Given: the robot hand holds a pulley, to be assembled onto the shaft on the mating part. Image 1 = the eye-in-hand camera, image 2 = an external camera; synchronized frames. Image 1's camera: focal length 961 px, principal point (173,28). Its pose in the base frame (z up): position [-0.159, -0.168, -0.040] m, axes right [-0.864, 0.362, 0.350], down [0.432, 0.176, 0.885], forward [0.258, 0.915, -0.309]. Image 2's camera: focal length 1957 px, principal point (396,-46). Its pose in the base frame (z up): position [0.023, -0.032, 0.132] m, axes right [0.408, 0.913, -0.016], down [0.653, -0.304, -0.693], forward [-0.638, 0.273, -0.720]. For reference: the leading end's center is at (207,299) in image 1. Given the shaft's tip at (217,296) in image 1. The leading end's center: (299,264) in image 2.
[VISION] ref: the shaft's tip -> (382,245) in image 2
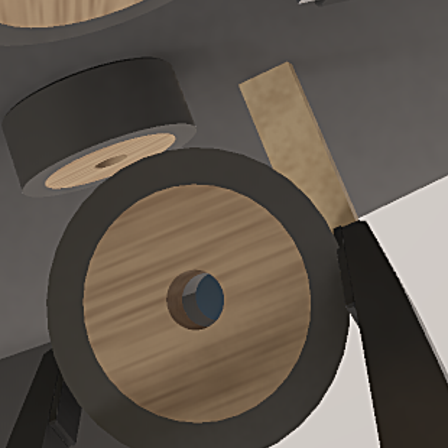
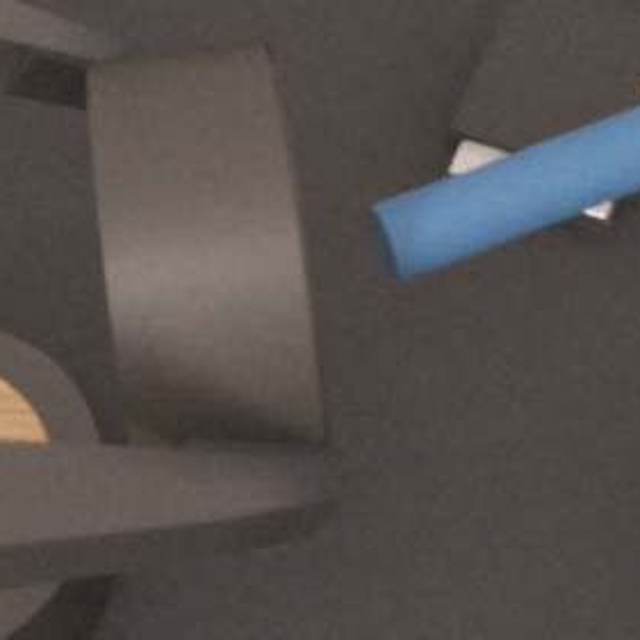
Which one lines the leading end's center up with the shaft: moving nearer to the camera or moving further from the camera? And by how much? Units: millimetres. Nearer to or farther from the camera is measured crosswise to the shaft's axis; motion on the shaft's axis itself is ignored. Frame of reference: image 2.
0.4 mm nearer
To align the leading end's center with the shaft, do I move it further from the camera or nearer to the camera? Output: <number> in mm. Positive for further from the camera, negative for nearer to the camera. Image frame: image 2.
-0.4
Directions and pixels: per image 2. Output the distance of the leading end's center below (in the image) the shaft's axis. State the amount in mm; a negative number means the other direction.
-1.3
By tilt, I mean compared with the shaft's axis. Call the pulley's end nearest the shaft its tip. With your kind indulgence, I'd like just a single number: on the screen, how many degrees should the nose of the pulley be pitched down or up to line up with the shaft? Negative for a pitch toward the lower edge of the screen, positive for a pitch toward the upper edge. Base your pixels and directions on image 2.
+12°
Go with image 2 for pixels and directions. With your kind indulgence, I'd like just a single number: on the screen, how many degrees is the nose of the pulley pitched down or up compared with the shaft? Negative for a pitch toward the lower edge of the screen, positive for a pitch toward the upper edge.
-12°
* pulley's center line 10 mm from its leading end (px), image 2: (209,277)
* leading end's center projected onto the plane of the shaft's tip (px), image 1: (224,295)
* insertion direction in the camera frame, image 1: [0.36, 0.18, 0.92]
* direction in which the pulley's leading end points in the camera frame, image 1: [0.14, 0.27, 0.95]
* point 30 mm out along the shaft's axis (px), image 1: (159,310)
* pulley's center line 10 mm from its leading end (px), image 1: (201,299)
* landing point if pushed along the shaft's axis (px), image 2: (378,234)
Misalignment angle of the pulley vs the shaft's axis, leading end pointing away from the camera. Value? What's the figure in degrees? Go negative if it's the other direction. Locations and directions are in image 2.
-7
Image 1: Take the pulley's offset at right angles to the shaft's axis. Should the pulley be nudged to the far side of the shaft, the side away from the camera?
Yes
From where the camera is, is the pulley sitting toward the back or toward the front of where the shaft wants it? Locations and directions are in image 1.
front
